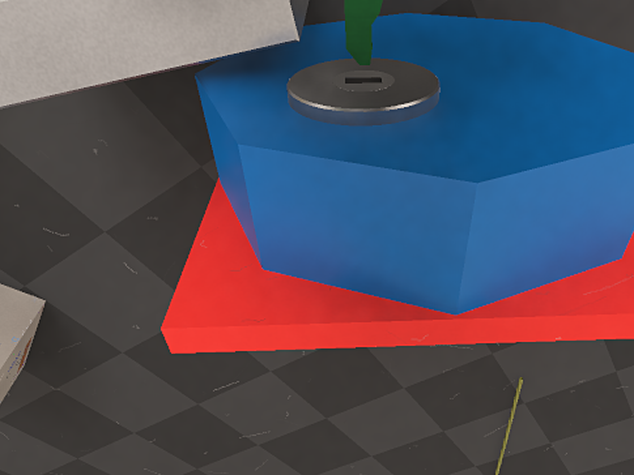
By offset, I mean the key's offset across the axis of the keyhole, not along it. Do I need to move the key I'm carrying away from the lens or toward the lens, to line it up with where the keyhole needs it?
I need to move it away from the lens.

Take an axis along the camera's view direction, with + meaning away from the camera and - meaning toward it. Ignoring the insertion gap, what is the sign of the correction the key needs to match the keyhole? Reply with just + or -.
+

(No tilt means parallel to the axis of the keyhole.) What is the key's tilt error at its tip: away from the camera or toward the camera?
The tip is off by 11° away from the camera.
